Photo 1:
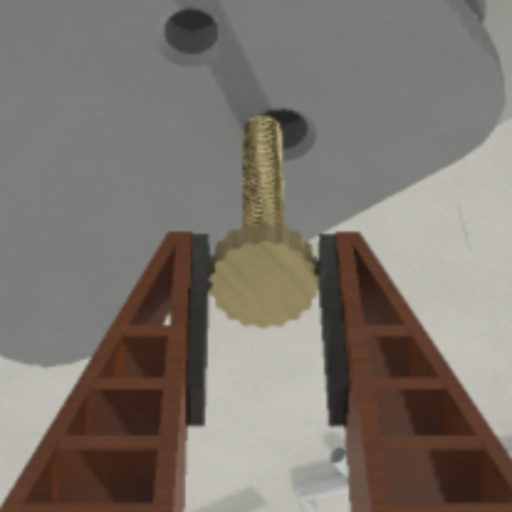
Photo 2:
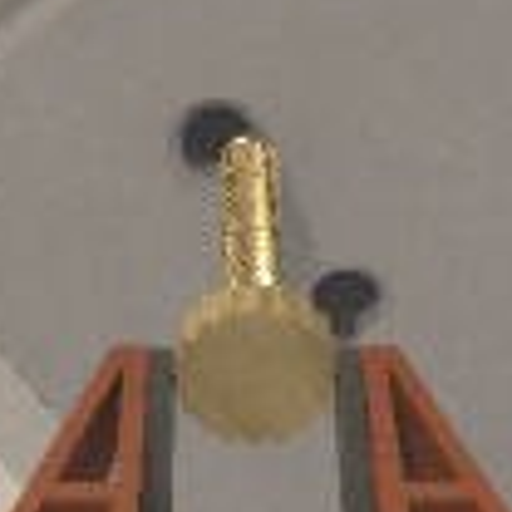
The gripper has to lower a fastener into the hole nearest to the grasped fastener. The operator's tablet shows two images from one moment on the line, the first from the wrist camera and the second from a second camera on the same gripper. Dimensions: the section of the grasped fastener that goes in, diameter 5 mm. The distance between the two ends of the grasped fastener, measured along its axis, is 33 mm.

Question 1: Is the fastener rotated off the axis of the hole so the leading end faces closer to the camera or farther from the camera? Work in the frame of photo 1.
farther
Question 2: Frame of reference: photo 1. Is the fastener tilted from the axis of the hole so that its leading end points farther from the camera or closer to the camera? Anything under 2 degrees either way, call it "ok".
farther
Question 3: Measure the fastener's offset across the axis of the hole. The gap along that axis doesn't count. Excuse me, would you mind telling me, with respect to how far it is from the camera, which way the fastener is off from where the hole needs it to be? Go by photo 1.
Too near the camera
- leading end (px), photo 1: [261, 131]
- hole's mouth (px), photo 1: [282, 134]
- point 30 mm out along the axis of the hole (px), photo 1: [287, 301]
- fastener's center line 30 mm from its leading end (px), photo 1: [263, 270]
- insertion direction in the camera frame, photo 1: [0.00, -0.70, 0.71]
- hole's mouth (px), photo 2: [217, 147]
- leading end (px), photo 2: [248, 159]
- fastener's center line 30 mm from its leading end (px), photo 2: [254, 356]
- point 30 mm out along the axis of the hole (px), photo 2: [217, 292]
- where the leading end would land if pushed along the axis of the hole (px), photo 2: [248, 158]
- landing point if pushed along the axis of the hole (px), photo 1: [261, 129]
